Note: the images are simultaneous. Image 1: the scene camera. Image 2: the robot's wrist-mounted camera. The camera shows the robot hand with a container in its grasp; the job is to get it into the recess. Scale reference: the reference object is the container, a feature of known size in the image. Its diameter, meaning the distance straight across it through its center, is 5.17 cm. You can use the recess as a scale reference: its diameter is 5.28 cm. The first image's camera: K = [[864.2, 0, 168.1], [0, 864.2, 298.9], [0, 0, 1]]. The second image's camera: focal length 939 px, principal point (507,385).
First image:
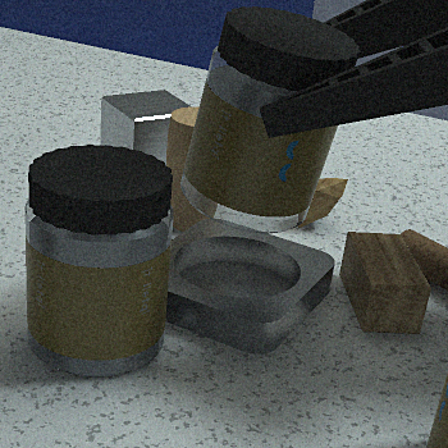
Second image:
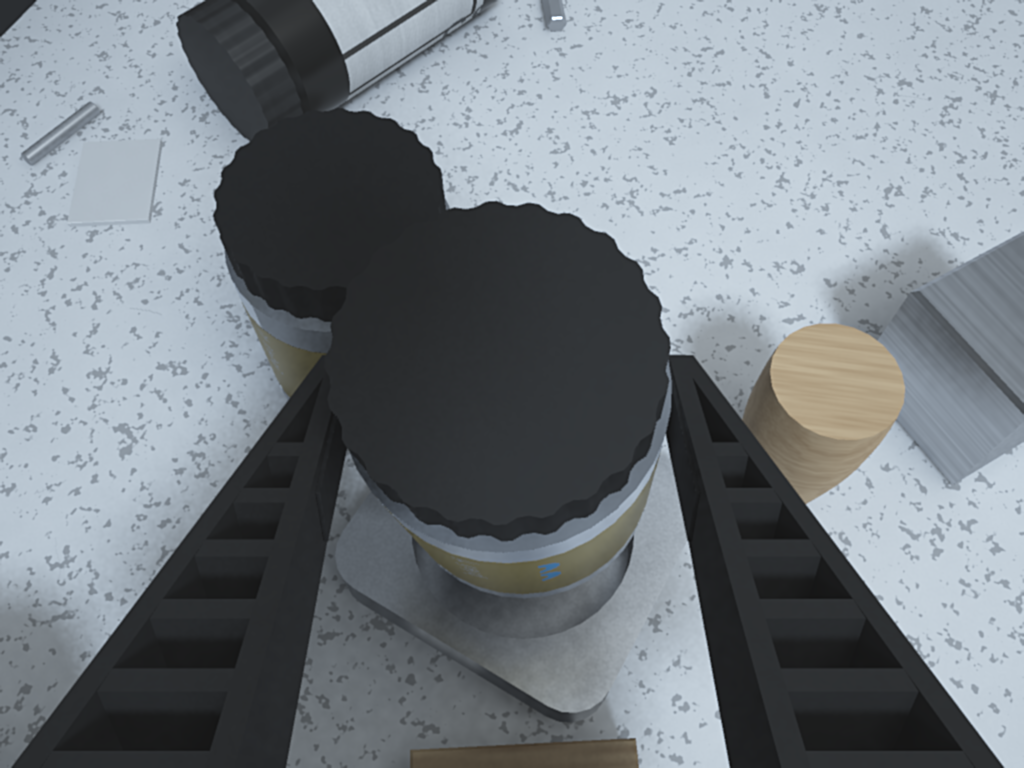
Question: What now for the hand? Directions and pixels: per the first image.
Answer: Swing the container's back end 9° left and 4° away from the camera, pivoting on its leading end. Move the container 1 mm right. Then push it straight in.
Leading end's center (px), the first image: (242,200)
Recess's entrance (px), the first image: (237,265)
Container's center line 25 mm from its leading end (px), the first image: (259,144)
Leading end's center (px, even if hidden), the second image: (524,474)
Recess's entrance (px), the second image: (522,526)
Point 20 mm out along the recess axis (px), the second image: (524,495)
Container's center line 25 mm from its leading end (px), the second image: (516,440)
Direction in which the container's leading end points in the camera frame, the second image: [0.08, 0.34, 0.94]
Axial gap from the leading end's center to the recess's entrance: 29 mm
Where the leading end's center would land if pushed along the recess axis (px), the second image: (522,521)
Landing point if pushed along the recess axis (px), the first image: (234,265)
